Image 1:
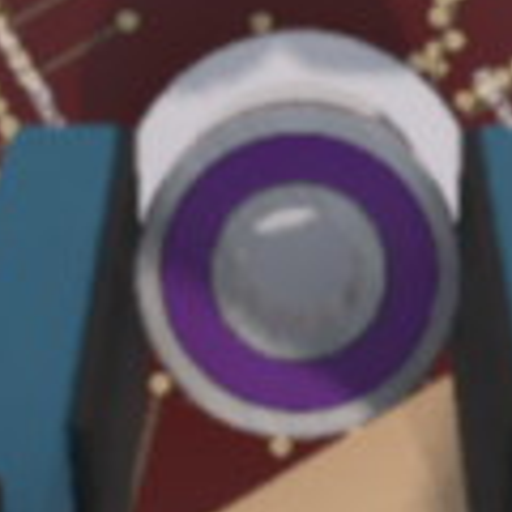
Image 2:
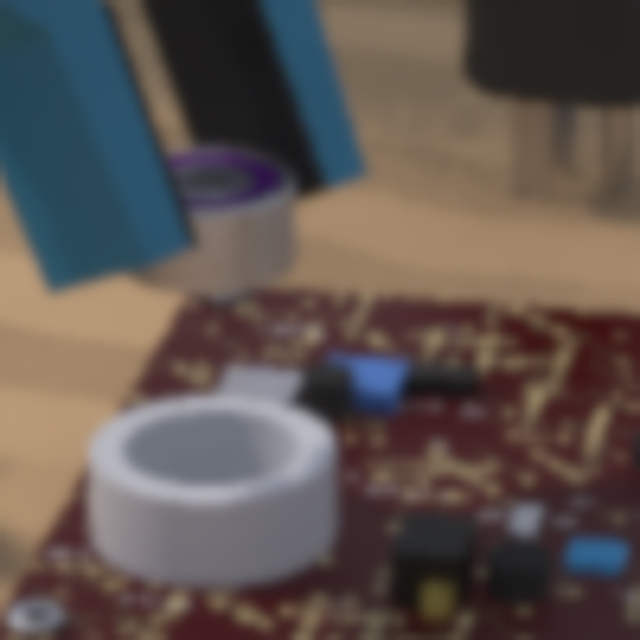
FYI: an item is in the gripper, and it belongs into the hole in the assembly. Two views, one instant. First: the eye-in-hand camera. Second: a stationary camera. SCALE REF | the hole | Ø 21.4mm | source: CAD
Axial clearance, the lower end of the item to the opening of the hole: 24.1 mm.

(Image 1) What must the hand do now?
It's lined up and straight, so slide it straight in.
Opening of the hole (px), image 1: x=299, y=213
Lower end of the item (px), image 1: x=298, y=251
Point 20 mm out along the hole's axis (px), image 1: x=298, y=243
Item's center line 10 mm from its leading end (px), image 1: x=298, y=272
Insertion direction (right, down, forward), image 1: [0.00, 0.03, 1.00]
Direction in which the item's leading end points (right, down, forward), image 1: [0.00, 0.03, 1.00]
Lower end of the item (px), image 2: x=207, y=260
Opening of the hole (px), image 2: x=211, y=447
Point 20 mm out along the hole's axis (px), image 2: x=208, y=293
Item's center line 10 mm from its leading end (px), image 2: x=205, y=180
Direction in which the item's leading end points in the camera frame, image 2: [0.04, 0.90, 0.44]
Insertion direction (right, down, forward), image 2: [0.03, 0.90, 0.44]
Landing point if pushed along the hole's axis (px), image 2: x=211, y=447
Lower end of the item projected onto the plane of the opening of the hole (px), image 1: x=299, y=213
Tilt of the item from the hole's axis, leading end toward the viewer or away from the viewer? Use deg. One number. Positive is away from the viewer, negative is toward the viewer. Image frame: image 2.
0
